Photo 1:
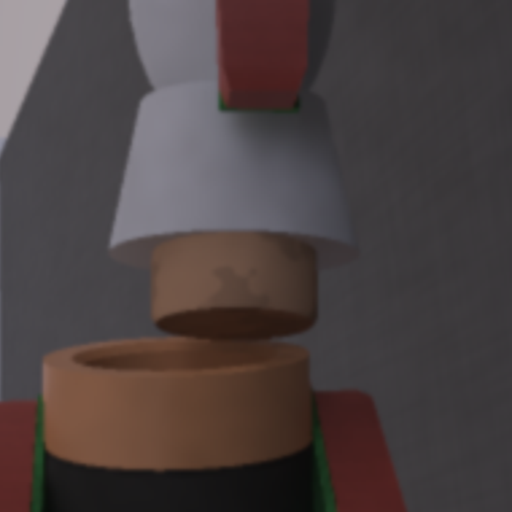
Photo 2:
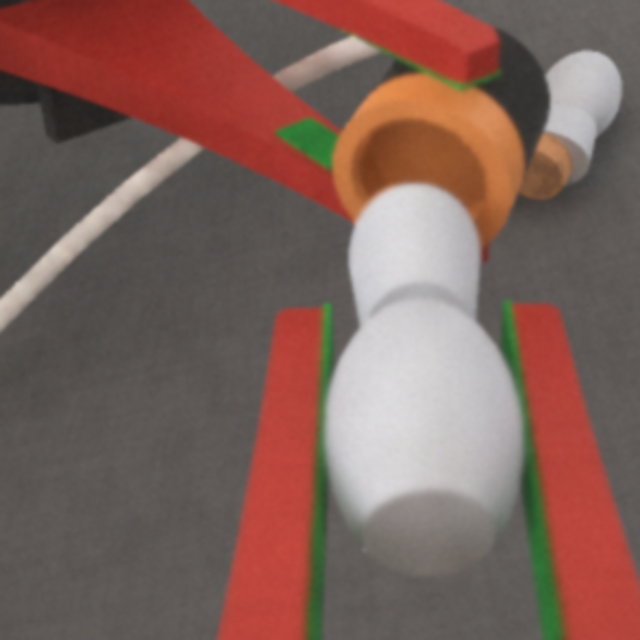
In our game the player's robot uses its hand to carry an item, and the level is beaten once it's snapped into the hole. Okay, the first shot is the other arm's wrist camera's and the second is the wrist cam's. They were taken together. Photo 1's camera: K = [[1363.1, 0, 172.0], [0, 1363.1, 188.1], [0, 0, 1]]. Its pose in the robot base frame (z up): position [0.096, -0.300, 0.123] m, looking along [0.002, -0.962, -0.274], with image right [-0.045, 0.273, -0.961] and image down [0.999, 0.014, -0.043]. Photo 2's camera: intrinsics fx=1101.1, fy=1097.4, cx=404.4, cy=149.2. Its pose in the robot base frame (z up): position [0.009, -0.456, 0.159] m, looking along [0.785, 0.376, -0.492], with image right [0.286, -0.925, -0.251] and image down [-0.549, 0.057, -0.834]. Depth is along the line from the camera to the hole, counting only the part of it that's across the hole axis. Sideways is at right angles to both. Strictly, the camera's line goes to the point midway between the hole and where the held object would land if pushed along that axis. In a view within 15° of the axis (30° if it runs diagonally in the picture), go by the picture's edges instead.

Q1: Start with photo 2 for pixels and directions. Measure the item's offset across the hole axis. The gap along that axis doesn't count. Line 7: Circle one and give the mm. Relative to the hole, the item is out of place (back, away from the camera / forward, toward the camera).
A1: Back, away from the camera, 4.5 mm
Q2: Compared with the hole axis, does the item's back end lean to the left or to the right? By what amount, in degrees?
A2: right, 19 degrees
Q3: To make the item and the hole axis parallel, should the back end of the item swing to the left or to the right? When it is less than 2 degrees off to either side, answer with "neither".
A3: left
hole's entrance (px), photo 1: (176, 354)
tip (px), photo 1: (234, 324)
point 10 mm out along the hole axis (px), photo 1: (172, 234)
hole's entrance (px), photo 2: (419, 183)
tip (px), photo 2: (412, 227)
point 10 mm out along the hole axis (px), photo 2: (393, 229)
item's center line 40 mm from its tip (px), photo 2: (427, 501)
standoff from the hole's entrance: 2.3 mm
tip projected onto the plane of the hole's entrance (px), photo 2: (418, 217)
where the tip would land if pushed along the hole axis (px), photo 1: (235, 353)
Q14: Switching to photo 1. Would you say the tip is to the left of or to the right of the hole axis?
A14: right
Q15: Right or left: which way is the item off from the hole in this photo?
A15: It's off to the right.
